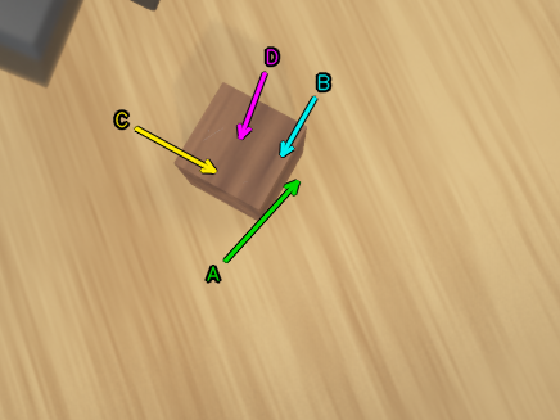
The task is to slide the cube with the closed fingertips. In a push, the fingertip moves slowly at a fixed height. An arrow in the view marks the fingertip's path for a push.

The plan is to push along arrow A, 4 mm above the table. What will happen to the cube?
It slides, and turns counterclockwise by about 65° (seen from above).
